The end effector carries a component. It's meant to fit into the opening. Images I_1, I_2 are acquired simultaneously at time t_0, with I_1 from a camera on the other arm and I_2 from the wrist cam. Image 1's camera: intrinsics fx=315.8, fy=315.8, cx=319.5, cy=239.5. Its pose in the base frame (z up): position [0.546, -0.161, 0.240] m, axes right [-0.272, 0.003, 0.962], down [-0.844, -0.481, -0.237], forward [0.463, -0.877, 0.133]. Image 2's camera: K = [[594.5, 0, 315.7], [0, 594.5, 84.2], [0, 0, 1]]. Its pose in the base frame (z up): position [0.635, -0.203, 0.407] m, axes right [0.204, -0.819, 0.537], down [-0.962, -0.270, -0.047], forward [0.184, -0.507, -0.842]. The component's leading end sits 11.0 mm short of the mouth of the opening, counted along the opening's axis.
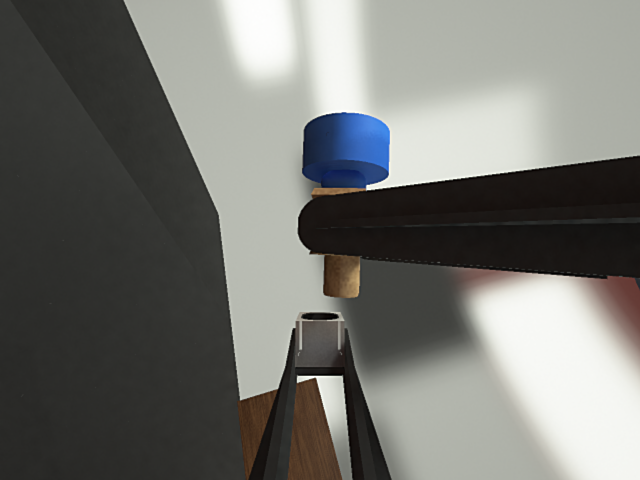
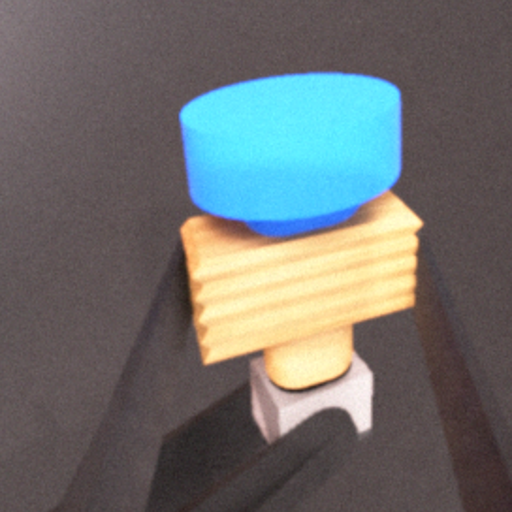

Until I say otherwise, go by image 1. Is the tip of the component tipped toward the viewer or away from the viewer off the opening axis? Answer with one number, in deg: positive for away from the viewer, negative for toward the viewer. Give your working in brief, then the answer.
Tip at [341, 294]
50 mm back along its center line: [344, 190]
If it were straight, that would be at [340, 191]
The difference has a component of 1.3 px toward the viewer
At about 0.5 px/mm, that's 1.3 / 0.5 = 2.6 mm
Its rear end leans asin(2.6 / 50) = 3° that way, so its tip points away from the viewer
Answer: 3
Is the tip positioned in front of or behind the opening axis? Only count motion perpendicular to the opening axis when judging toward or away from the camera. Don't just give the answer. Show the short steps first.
Image 1: tip at [341, 294], opening at [319, 316]
Image 2: tip at [309, 361], opening at [309, 366]
Let g be the gap along the axis, d the offset away from image 1's camera, and s the offset to the right in image 1
s ≈ 10.4 mm
In image 1 it looks 10.2 mm out along the axis: 0.99 g + 0.15 d = 10.2
In image 2 it looks -0.1 mm across the axis (right is positive): 0.91 d + 0.41 s = -0.1
Solving: g = 11.0 mm, d = -4.8 mm
Answer: in front
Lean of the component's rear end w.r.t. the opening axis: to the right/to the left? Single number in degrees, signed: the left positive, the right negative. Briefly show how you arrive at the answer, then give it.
Tip at [341, 294]
50 mm back along its center line: [344, 190]
If it were straight, that would be at [340, 191]
The difference has a component of 3.8 px to the right
At about 2.05 px/mm, that's 3.8 / 2.05 = 1.9 mm
Its rear end leans asin(1.9 / 50) = 2° that way, so its tip points to the left
Answer: -2
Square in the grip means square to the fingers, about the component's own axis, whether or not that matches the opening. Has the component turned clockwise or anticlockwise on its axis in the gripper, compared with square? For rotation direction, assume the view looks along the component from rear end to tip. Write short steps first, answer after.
Across its tip, its midline runs from [324, 293] to [357, 295]
Square in the fingers, that would run from [326, 292] to [356, 295]
So it's rolled about 18° anticlockwise
Answer: anticlockwise
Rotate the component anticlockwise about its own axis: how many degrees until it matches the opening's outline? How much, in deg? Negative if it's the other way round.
8
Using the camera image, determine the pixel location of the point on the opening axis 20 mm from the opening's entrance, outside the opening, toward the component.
[319, 275]
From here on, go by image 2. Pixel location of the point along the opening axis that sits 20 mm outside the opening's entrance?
[308, 308]
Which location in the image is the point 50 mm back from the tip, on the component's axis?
[299, 201]
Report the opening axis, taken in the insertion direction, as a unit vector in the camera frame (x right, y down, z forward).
[0.02, 0.97, 0.25]
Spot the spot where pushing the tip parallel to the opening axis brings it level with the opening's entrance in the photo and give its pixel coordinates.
[310, 394]
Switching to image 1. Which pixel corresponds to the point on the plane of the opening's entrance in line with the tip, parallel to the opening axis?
[341, 317]
